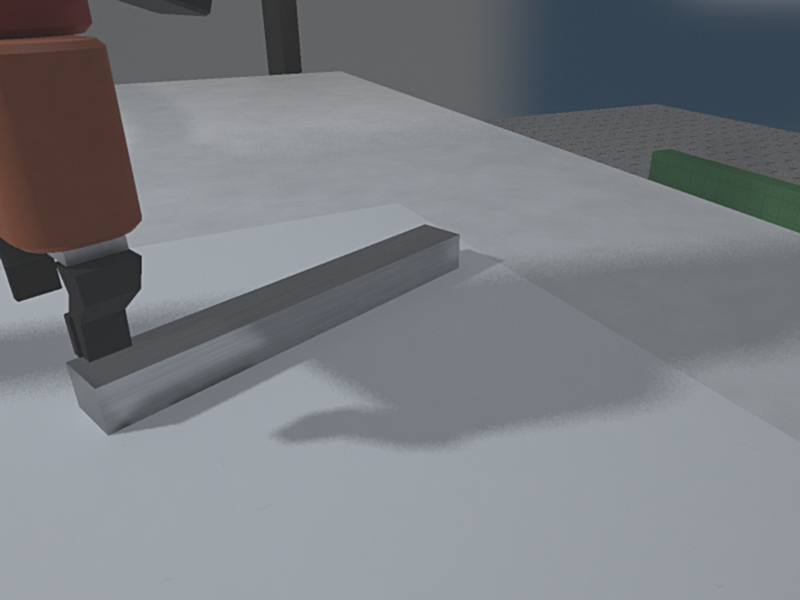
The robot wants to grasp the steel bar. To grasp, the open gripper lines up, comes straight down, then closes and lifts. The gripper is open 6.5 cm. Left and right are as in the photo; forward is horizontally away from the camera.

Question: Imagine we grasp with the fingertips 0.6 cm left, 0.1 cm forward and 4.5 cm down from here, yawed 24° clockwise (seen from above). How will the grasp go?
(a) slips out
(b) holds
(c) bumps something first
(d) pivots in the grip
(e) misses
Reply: a
